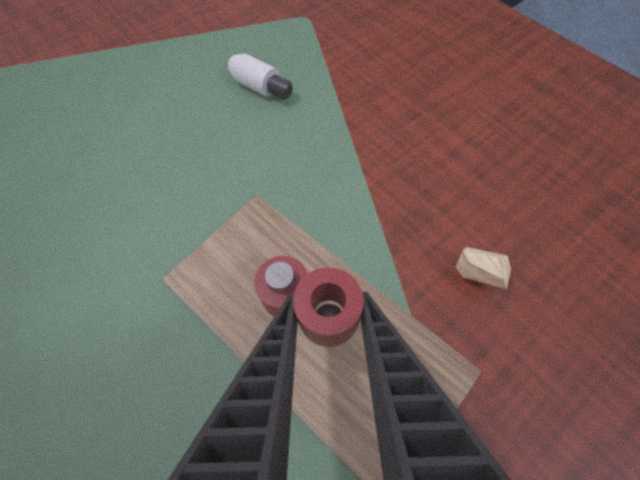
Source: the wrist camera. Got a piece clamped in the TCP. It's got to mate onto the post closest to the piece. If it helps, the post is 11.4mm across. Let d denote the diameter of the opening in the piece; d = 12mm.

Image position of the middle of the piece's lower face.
x=328, y=316
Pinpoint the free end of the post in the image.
x=329, y=317
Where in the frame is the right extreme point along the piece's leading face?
x=359, y=315
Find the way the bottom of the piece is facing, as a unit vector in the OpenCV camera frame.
[0.03, 0.45, 0.89]
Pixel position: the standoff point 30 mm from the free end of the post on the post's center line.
x=328, y=292
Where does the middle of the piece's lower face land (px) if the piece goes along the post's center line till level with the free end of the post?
x=328, y=317
